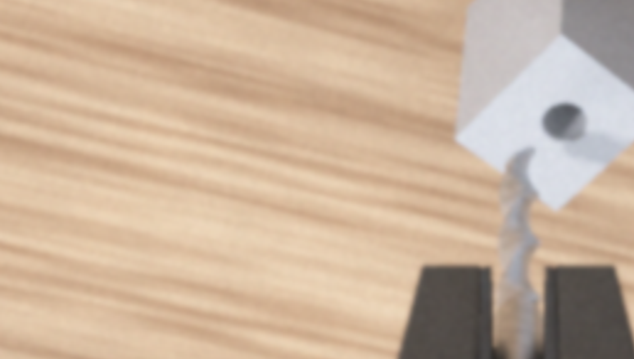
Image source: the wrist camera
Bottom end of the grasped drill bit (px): [519, 159]
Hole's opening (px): [565, 122]
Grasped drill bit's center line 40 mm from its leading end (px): [518, 322]
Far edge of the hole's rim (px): [564, 141]
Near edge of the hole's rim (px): [566, 103]
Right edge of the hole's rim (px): [588, 123]
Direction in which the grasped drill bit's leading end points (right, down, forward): [0.00, -0.55, 0.83]
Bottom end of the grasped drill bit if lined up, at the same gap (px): [565, 157]
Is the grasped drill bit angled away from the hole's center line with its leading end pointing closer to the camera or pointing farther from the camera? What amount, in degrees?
Farther, 10.2°
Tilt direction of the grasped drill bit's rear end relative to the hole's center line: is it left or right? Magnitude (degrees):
Right, 1.2°
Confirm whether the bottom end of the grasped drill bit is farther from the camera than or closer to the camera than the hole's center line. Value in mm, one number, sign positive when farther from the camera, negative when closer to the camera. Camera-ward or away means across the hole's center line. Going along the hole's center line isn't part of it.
0.4
